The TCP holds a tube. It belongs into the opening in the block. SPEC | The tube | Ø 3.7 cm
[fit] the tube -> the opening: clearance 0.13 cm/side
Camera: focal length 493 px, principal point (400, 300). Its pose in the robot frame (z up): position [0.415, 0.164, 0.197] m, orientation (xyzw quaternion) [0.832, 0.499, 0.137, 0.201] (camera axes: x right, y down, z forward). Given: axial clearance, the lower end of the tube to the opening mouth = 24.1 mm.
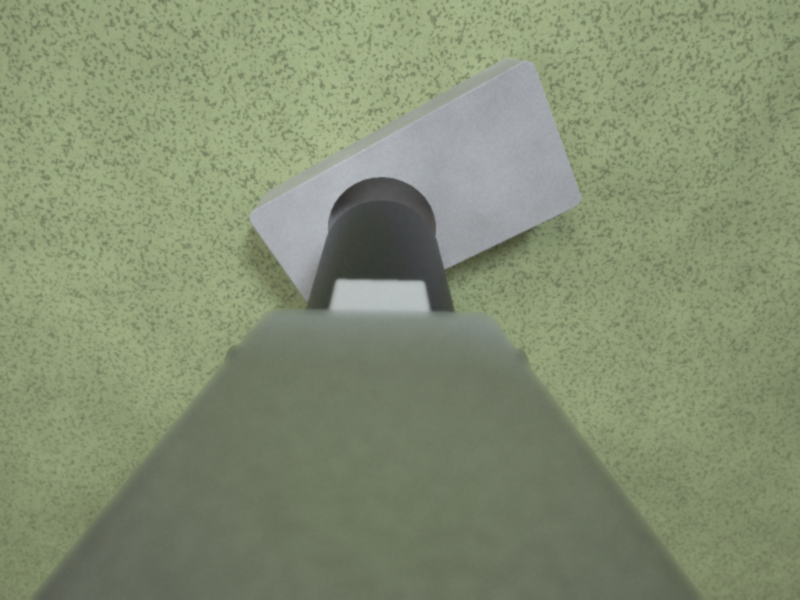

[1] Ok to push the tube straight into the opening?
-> Yes. It's lined up and straight, so slide it straight in.
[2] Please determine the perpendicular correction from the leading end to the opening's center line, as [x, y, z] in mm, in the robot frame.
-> [0.2, 0.0, 0.0]
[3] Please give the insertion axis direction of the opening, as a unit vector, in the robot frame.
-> [0.00, 0.00, -1.00]
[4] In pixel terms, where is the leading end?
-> (381, 256)
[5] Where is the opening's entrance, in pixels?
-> (382, 231)
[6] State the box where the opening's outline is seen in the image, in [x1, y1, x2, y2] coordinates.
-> [328, 177, 436, 279]
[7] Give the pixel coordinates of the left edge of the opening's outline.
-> (327, 230)
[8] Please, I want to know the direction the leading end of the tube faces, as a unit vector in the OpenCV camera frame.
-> [-0.03, -0.47, 0.88]
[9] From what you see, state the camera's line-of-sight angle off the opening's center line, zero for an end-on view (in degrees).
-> 20
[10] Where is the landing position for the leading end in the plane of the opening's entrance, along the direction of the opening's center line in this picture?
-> (381, 230)
